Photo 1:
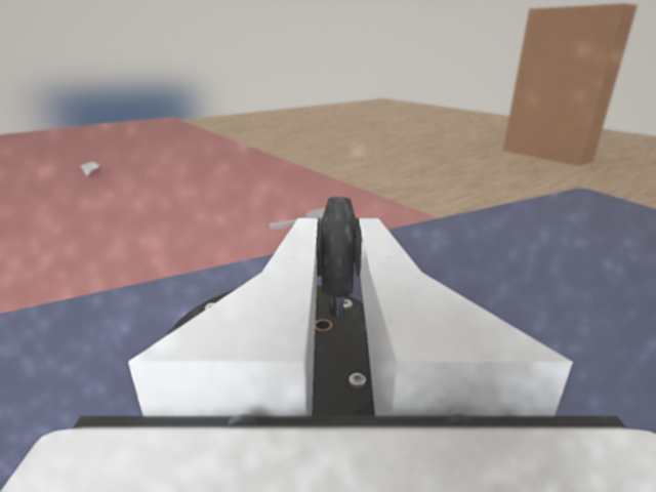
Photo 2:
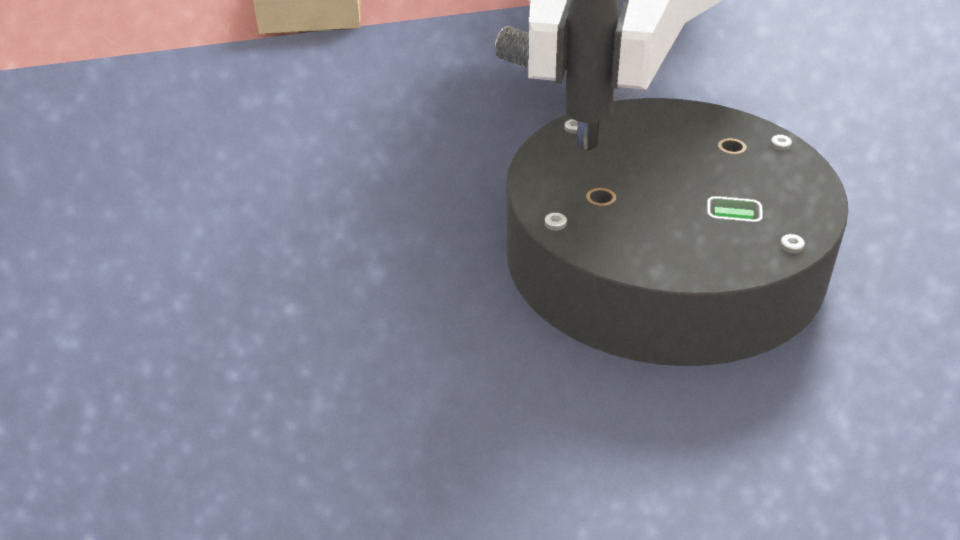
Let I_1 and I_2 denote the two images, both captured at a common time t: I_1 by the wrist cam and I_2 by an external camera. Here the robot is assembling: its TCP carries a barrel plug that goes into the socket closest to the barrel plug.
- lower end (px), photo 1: (336, 314)
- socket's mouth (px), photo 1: (322, 325)
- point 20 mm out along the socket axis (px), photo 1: (322, 282)
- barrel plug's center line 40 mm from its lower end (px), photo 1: (339, 215)
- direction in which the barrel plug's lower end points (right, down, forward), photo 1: [-0.01, 0.91, 0.41]
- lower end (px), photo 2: (587, 146)
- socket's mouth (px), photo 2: (601, 196)
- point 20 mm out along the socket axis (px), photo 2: (606, 131)
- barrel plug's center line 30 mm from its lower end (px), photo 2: (591, 42)
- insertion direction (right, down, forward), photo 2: [0.02, 0.76, 0.65]
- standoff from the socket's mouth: 10 mm
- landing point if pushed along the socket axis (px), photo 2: (585, 179)
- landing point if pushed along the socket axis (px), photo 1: (336, 336)
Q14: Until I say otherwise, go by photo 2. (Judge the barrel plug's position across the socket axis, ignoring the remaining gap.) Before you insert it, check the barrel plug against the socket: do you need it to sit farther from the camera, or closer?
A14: Closer
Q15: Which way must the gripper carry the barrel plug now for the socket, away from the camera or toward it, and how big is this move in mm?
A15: Toward the camera, 8 mm.
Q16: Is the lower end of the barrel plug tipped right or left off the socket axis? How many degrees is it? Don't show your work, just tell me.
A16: right, 1°
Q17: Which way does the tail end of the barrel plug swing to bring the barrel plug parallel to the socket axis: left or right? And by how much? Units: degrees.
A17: right, 1°
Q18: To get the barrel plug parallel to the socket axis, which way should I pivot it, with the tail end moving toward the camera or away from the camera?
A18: away
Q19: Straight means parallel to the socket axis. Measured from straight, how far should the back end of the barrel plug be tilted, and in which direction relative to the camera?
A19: 2°, away from the camera
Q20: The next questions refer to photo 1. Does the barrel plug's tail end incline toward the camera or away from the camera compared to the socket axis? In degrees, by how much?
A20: away, 2°
